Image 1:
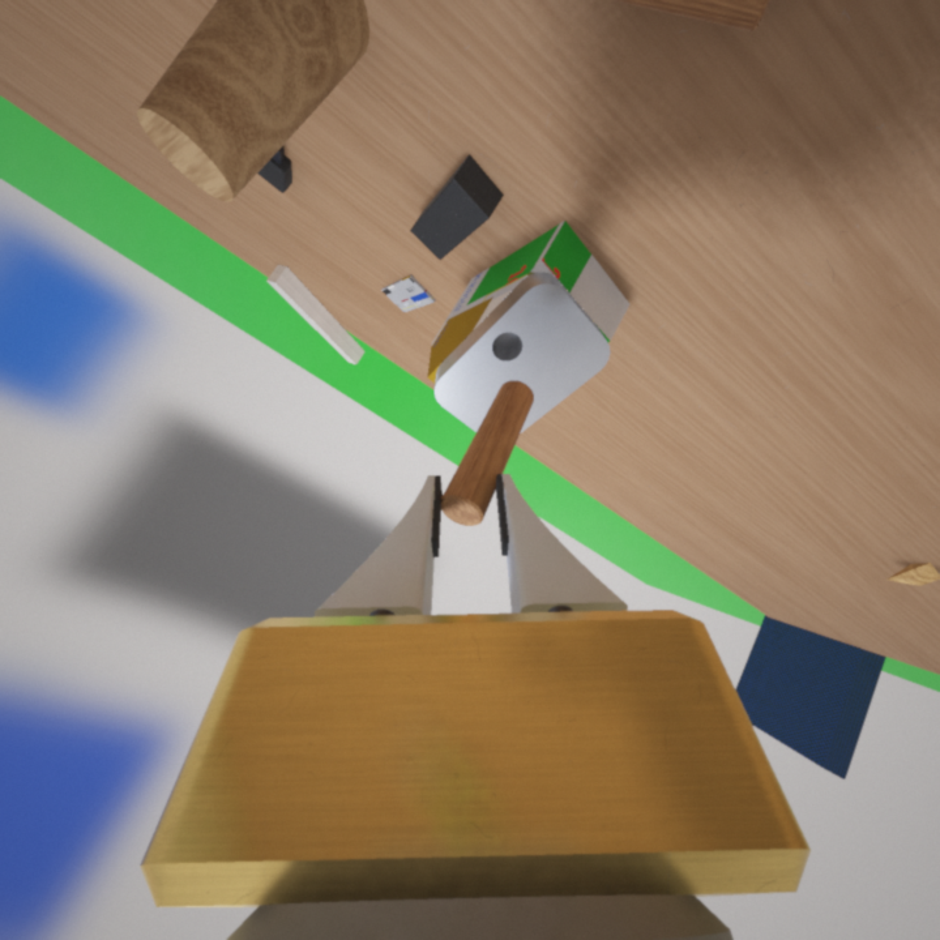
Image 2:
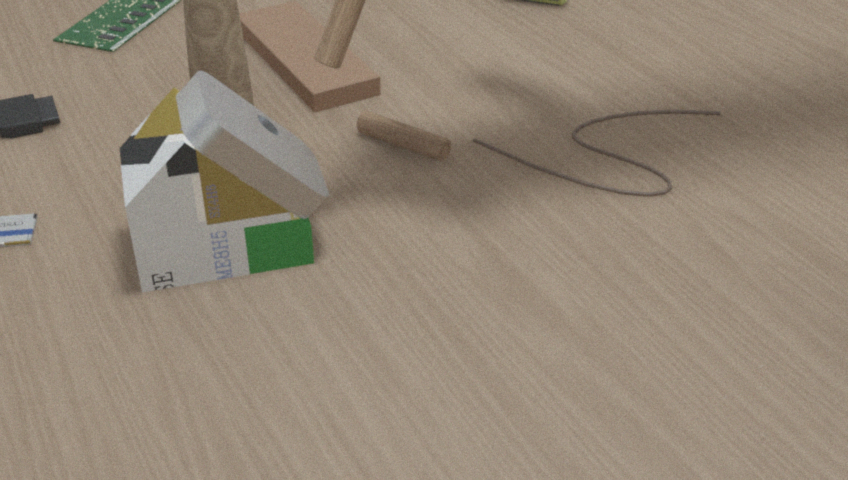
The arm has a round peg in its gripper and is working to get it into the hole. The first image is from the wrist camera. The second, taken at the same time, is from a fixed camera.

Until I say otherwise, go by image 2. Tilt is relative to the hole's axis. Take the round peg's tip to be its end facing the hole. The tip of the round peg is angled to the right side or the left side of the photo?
It is angled to the right side.

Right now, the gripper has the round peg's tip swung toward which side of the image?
Right

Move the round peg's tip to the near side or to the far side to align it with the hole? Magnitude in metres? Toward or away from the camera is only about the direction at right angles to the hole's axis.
near side, 0.0010 m
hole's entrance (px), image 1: [507, 347]
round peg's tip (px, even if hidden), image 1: [516, 394]
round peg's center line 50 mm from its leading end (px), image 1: [474, 483]
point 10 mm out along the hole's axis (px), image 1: [509, 356]
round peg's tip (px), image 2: [326, 63]
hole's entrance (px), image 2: [268, 125]
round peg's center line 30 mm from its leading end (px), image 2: [347, 9]
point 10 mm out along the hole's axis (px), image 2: [280, 112]
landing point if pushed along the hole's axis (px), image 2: [269, 125]
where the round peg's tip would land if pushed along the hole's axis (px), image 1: [507, 345]

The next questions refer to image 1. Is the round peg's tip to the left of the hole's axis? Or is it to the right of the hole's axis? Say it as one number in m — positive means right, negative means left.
0.0002

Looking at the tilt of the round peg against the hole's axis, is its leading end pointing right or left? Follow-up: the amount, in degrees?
right, 22°

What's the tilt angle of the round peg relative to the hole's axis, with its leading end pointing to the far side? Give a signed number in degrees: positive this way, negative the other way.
-1
